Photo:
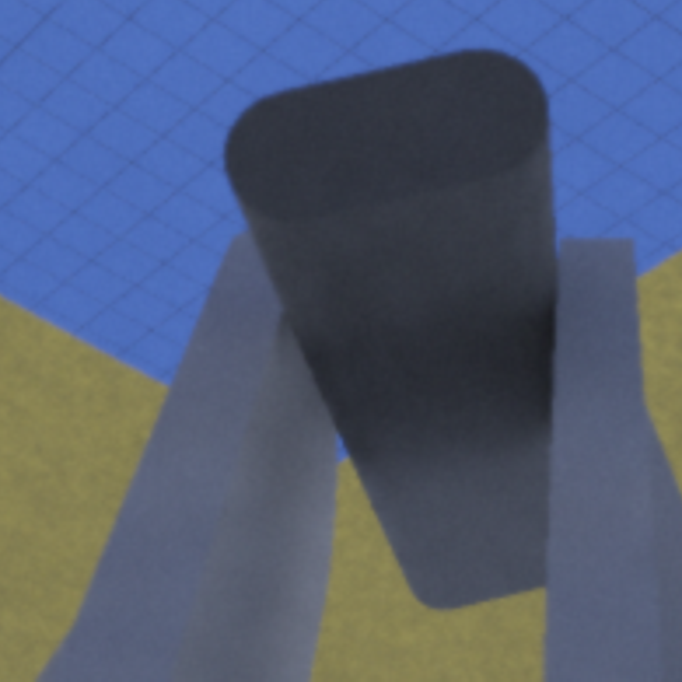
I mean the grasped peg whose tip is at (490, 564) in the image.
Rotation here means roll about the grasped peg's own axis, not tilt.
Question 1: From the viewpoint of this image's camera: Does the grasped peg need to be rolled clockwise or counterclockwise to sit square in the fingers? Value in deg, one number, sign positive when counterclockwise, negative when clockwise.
-15.1
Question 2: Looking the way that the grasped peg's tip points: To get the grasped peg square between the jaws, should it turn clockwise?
yes
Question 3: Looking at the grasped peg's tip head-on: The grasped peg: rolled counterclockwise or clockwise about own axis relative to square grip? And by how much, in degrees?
clockwise, 15.1°
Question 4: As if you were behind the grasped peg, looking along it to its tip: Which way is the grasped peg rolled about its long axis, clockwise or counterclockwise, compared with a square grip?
counterclockwise
